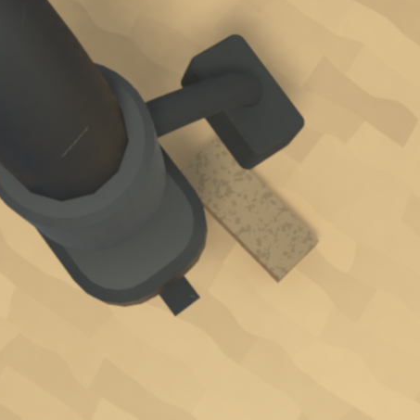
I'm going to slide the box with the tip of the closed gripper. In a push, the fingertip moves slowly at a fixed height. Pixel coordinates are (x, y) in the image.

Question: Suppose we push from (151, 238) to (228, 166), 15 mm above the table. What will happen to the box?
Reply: It slides, and turns clockwise by about 30° (seen from above).
